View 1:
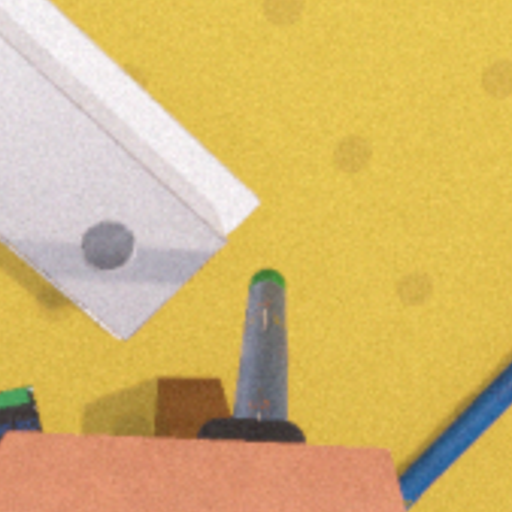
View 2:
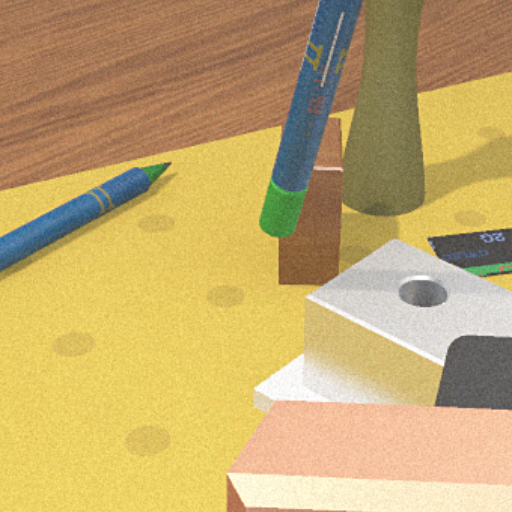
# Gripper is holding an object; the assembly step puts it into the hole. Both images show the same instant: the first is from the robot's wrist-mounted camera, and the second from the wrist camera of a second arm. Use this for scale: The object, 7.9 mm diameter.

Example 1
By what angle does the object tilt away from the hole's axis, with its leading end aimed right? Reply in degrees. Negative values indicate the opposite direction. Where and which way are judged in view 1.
7
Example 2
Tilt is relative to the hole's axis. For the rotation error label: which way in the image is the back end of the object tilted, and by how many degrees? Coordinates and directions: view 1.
Left, 7°
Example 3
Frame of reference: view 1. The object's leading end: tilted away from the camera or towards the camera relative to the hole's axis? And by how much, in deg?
14° away
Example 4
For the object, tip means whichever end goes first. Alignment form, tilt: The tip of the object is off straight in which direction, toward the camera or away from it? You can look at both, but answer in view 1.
The tip is off straight by 14° away from the camera.
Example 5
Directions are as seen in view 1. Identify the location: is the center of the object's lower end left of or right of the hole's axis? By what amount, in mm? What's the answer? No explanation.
30.4 mm right
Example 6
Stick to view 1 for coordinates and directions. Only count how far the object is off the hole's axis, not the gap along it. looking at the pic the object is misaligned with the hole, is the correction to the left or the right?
to the left
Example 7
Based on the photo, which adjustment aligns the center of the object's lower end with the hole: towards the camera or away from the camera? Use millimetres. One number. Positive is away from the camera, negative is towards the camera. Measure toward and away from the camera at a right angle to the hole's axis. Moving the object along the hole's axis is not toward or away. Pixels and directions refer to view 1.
-13.0
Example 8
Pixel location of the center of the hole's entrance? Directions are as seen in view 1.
[108, 247]
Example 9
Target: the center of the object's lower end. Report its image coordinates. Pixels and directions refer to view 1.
[267, 285]
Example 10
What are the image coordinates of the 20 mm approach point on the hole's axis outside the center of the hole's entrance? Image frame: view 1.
[114, 282]
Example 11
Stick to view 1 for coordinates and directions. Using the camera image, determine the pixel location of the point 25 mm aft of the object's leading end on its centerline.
[266, 310]
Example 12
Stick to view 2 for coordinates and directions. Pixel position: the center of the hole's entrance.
[423, 290]
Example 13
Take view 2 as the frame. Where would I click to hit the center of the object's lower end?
[276, 228]
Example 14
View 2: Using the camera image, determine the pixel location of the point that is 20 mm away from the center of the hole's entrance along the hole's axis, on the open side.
[430, 216]
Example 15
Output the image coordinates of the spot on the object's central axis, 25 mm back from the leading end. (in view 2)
[301, 140]
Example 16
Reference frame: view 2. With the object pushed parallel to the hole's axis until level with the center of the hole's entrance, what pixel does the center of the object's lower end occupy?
[275, 284]
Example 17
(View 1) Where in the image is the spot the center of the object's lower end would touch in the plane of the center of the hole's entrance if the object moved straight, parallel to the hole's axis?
[256, 260]
